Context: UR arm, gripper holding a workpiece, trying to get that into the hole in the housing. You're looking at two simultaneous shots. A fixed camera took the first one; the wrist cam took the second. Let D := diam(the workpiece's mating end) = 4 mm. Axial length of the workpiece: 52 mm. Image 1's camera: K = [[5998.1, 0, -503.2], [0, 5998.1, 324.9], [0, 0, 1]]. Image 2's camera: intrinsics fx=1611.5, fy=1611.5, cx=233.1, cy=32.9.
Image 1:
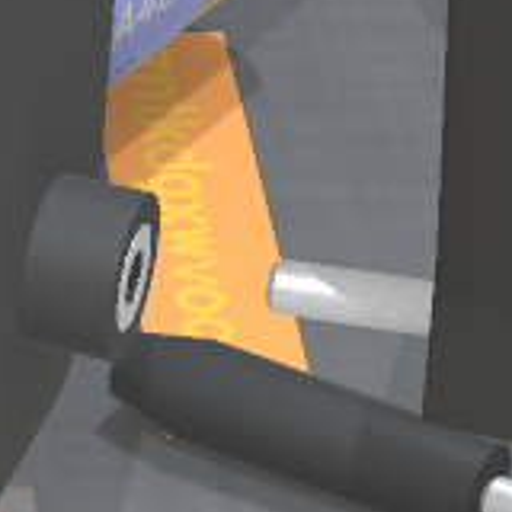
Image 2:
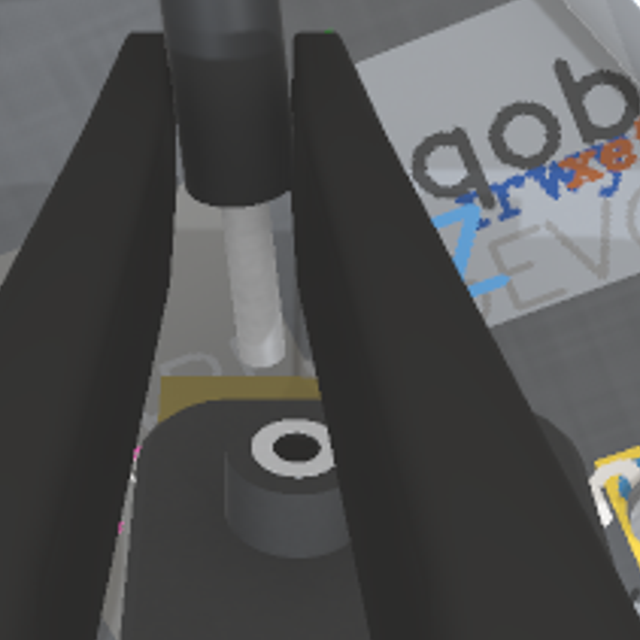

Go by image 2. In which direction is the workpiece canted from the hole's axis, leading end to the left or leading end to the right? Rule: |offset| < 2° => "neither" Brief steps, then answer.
Leading end at [263, 358]
30 mm back along its center line: [225, 46]
If it were straight, that would be at [266, 41]
The difference has a component of 40.4 px to the left
At about 12.61 px/mm, that's 40.4 / 12.61 = 3.2 mm
Its tail end leans asin(3.2 / 30) = 6° that way, so its leading end points to the right
Answer: Right
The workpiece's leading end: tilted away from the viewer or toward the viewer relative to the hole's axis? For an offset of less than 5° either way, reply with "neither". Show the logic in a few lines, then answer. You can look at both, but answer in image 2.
If it were straight, the workpiece would be seen about 56° from end-on
It's seen about 54° from end-on
Its tail end leans 56 - 54 = 2° toward the viewer, so its leading end points away from the viewer
Answer: neither
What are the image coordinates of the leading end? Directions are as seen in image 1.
[268, 285]
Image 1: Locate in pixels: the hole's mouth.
[133, 277]
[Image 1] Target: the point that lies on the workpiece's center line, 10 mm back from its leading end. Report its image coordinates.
[405, 304]
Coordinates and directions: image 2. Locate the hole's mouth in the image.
[296, 447]
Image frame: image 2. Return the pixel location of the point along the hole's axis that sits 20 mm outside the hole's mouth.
[300, 253]
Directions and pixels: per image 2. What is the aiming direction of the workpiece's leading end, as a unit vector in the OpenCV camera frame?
[0.11, 0.91, 0.41]
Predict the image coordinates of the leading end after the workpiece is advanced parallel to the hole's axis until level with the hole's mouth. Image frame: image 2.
[262, 447]
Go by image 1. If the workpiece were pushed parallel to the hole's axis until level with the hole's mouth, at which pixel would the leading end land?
[145, 257]
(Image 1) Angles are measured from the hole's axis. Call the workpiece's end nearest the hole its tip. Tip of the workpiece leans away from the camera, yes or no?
No
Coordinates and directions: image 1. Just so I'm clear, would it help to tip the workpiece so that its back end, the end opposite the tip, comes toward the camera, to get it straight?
Yes
